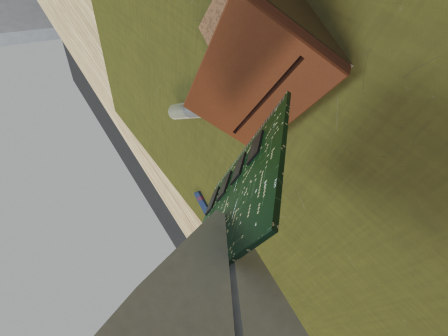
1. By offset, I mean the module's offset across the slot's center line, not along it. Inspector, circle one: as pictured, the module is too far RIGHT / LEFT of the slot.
Right

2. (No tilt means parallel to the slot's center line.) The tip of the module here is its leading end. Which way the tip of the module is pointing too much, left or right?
It points too much to the left.

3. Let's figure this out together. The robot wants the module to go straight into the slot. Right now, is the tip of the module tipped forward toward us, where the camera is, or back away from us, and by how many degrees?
Back away from us, 17 degrees.

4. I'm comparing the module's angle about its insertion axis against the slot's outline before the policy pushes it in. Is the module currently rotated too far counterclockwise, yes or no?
Yes.

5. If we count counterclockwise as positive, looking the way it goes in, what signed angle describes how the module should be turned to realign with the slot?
-3°
